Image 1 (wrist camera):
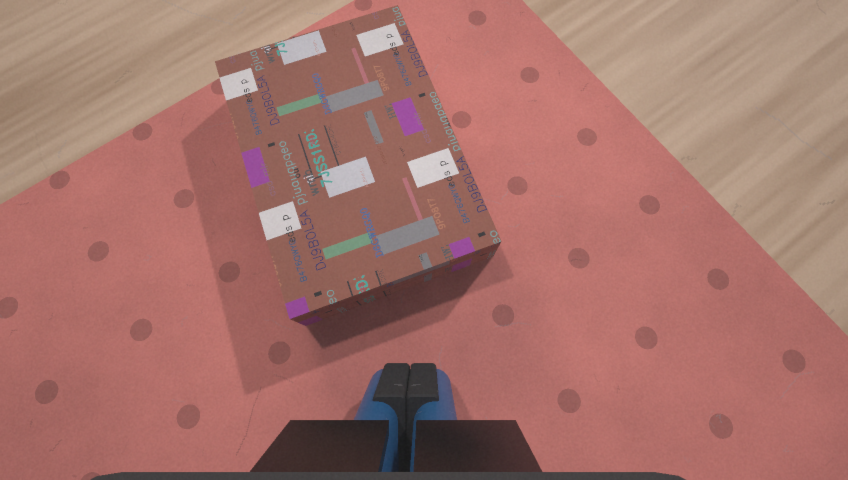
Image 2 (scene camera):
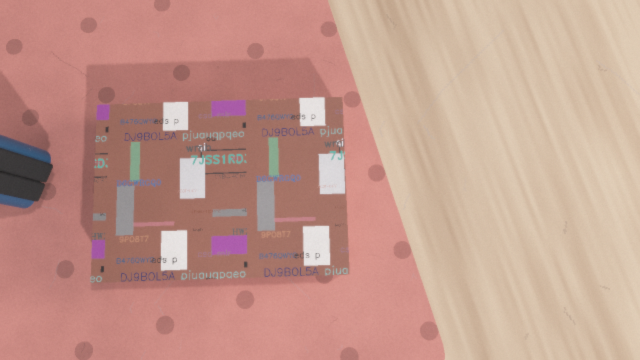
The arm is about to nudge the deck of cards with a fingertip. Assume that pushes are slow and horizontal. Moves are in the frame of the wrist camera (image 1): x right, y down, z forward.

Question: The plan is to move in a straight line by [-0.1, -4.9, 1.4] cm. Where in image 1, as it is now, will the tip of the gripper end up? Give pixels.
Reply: [409, 241]

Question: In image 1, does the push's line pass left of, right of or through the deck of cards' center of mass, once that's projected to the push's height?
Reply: Right of it

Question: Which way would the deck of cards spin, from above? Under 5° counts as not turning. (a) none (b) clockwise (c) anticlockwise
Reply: c
